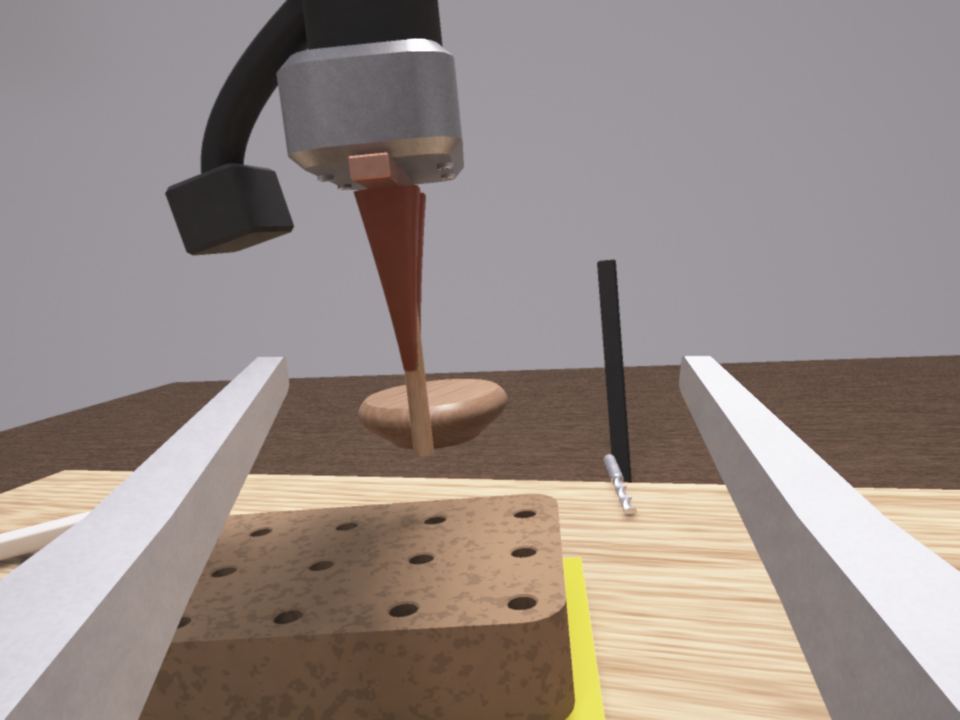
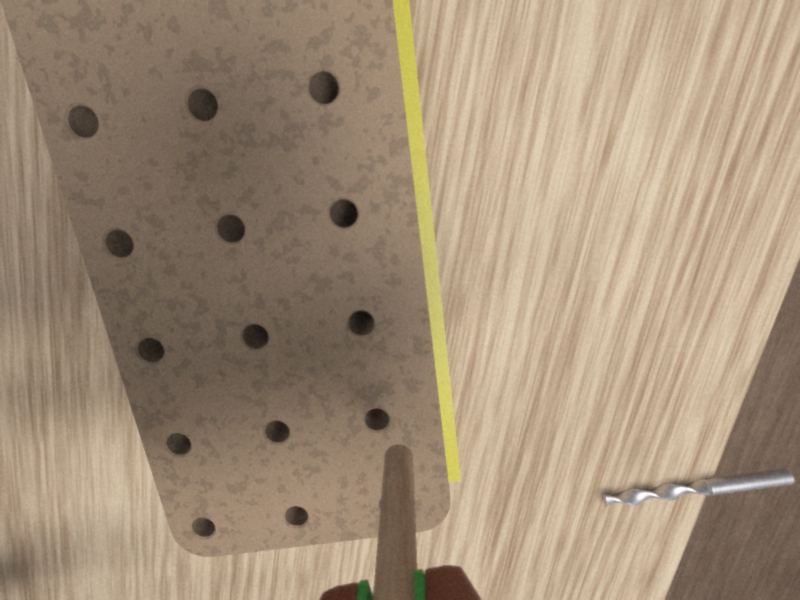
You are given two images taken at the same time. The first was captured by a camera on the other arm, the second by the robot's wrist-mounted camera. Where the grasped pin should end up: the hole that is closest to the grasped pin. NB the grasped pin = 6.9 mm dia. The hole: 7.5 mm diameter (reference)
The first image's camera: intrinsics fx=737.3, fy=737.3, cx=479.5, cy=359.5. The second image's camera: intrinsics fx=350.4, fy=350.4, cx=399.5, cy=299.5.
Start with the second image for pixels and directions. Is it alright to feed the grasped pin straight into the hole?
No. Shift the grasped pin 6.4 mm left and 3.5 mm to the far side. Then push it straight in.
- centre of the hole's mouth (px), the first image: [434, 519]
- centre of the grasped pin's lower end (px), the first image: [424, 453]
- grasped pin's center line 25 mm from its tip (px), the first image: [415, 383]
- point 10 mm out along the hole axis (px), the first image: [431, 491]
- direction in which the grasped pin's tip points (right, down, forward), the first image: [0.10, 0.98, 0.18]
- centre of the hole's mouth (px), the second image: [376, 420]
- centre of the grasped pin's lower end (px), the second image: [398, 456]
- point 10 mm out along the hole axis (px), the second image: [374, 440]
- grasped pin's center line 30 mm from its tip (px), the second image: [396, 581]
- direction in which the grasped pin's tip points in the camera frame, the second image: [0.01, -0.22, 0.98]
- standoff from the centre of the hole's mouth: 21.5 mm
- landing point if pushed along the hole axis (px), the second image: [398, 410]
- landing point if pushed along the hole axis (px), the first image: [430, 512]
